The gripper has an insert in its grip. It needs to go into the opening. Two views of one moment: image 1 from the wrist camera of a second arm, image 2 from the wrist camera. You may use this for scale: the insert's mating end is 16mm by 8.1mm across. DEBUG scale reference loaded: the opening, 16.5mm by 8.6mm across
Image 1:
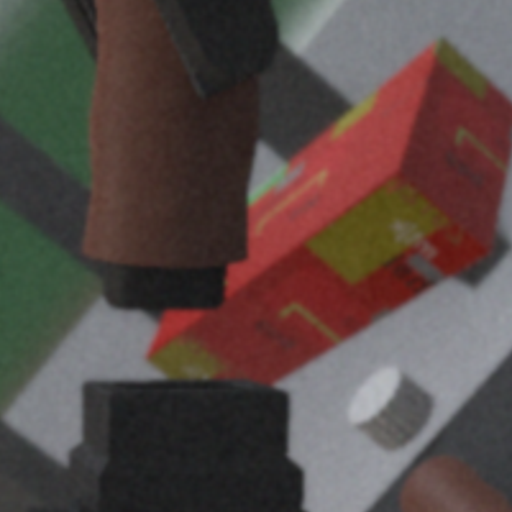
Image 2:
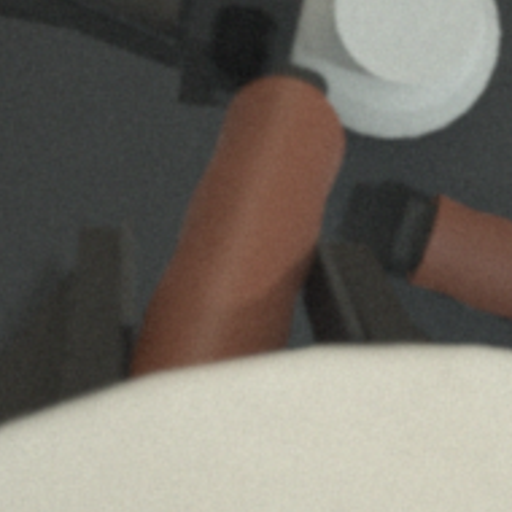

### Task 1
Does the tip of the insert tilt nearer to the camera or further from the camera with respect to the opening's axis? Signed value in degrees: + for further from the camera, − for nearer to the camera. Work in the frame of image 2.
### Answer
2.3
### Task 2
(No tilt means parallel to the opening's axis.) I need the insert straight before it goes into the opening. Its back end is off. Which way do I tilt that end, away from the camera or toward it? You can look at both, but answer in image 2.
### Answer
Away from the camera.
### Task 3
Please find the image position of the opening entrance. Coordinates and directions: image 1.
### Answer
(183, 385)
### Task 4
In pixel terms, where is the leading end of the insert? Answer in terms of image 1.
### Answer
(163, 303)
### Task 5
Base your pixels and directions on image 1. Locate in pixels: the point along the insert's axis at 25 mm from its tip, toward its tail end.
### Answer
(176, 109)
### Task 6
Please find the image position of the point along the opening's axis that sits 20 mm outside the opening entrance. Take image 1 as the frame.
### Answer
(186, 225)
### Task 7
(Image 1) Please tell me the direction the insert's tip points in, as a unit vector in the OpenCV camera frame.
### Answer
[-0.05, 0.95, 0.30]
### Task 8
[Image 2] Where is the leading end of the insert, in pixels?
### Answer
(293, 108)
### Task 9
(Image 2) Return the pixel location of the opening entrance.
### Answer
(237, 54)
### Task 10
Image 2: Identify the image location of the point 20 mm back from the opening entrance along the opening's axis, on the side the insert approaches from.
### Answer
(230, 157)
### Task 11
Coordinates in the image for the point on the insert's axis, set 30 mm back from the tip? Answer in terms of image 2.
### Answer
(235, 276)
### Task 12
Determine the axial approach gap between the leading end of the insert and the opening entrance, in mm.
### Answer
10.0 mm
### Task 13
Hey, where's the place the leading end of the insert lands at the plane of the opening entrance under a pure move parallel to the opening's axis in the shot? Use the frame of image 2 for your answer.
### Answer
(293, 58)
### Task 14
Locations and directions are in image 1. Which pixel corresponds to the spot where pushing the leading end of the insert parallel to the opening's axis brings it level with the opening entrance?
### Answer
(161, 378)
